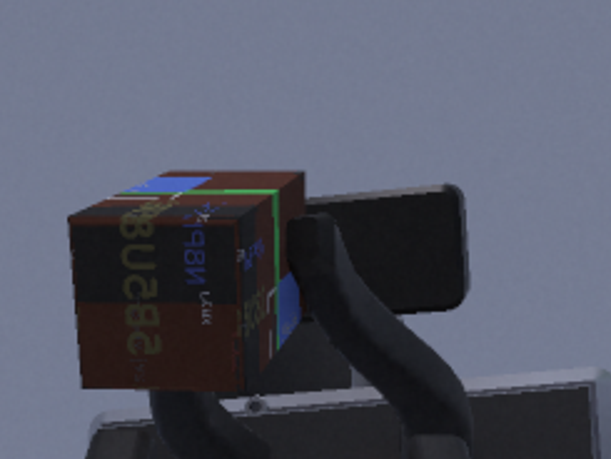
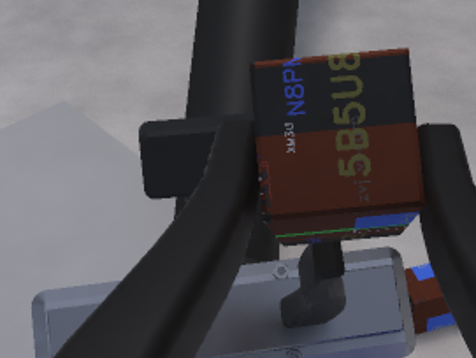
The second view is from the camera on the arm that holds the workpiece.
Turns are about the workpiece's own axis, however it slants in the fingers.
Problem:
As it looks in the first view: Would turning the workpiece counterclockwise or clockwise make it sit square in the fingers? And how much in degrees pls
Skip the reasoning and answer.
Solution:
counterclockwise, 6°

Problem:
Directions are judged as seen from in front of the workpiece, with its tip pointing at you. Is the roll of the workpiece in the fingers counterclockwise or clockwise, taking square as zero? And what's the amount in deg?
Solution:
clockwise, 6°
